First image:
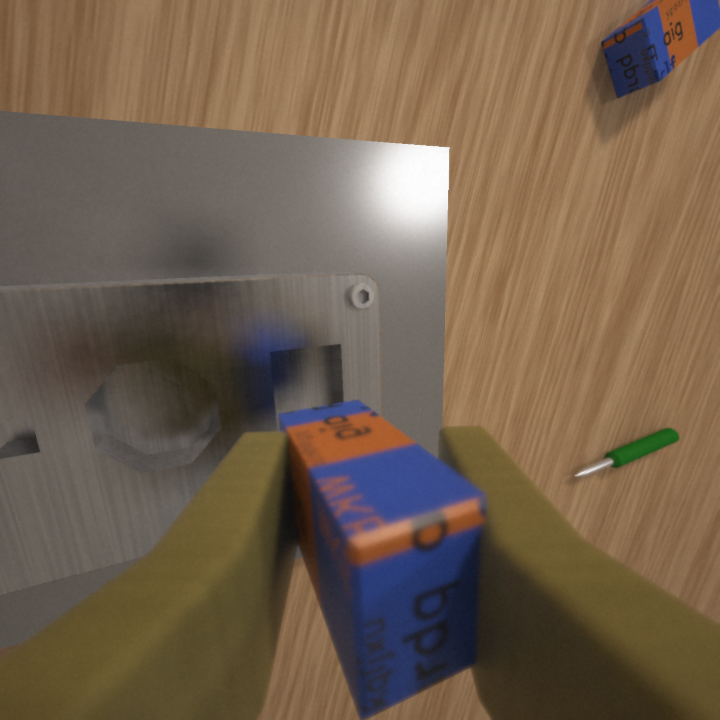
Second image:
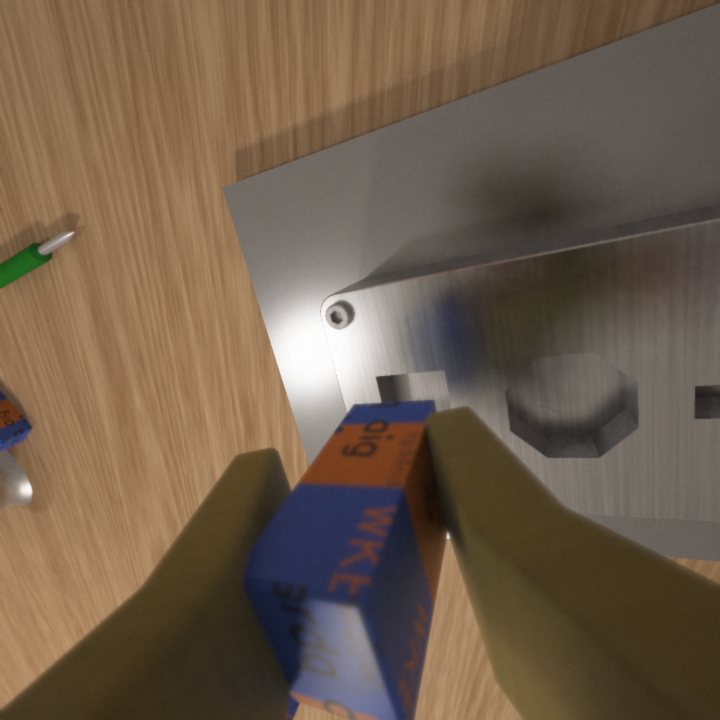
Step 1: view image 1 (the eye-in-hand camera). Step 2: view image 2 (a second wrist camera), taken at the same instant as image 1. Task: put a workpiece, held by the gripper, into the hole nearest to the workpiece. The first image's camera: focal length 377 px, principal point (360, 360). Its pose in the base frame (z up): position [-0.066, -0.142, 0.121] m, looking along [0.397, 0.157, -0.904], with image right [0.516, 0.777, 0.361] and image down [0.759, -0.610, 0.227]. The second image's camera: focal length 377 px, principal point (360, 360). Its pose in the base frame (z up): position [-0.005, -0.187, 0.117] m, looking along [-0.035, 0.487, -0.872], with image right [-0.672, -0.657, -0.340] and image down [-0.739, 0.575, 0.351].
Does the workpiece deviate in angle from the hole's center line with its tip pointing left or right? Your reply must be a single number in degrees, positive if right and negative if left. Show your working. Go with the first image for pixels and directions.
Tip at (322, 457)
30 mm back along its center line: (392, 559)
If it were straight, that would be at (389, 570)
The difference has a component of 2.5 px right
At about 7.79 px/mm, that's 2.5 / 7.79 = 0.3 mm
Its back end leans asin(0.3 / 30) = 1° that way, so its tip points left
Answer: -1

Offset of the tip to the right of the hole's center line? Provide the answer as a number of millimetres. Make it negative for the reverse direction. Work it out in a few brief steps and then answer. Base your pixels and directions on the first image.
Tip at (322, 457), hole at (309, 393)
Gap along the axis ≈ 23.0 mm
Pushed straight in, it lands at (297, 414)
Its miss has a component of 13.0 px left
Scale that way ≈ 3.99 px/mm
Offset = 13.0 / 3.99 = 3.3 mm
Answer: -3.3

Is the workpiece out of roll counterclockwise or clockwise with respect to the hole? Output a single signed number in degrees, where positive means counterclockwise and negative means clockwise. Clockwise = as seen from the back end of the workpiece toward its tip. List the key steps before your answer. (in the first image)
Across its tip, its midline runs from (286, 465) to (356, 449)
Matched to the hole, that would run from (286, 465) to (356, 449)
So it's rolled about 0°
Answer: 0

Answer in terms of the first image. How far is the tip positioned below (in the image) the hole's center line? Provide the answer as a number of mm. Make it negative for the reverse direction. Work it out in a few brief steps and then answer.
Tip at (322, 457), hole at (309, 393)
Gap along the axis ≈ 23.0 mm
Pushed straight in, it lands at (297, 414)
Its miss has a component of 19.9 px toward the bottom of the picture
Scale that way ≈ 3.79 px/mm
Offset = 19.9 / 3.79 = 5.3 mm
Answer: 5.3

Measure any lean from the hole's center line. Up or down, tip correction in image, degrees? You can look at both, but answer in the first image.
Up 3°

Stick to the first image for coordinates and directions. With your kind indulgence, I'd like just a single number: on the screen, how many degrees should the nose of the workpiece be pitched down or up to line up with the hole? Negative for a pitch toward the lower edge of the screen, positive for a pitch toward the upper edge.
+3°
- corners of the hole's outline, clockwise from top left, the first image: (269, 351), (341, 343), (345, 429), (278, 442)
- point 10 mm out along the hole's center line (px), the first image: (320, 406)
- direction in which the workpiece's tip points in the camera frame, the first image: [-0.37, -0.18, 0.91]
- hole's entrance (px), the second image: (417, 415)
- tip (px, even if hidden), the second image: (405, 448)
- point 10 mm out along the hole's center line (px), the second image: (408, 436)
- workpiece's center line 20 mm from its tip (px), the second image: (372, 529)
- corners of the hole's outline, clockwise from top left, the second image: (375, 376), (444, 370), (459, 454), (393, 454)
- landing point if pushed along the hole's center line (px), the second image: (427, 396)
